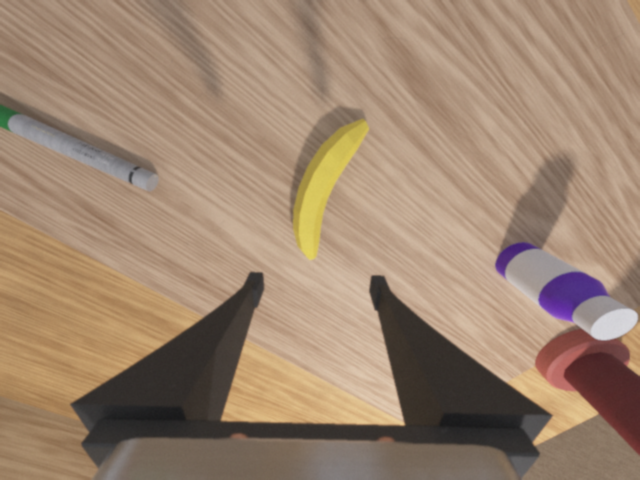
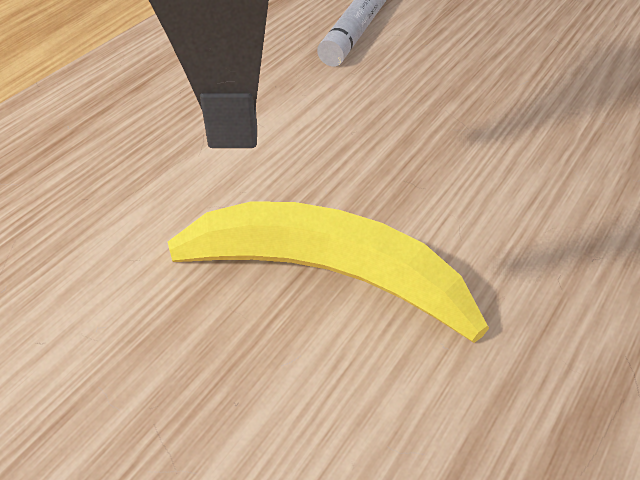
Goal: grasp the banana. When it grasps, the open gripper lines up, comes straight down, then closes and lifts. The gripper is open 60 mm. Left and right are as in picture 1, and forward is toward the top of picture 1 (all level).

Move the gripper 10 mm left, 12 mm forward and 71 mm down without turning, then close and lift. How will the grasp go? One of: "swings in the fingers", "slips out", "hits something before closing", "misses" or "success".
misses

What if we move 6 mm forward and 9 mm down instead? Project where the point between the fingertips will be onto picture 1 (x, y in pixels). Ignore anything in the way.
(317, 264)

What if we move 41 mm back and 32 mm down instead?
(318, 301)
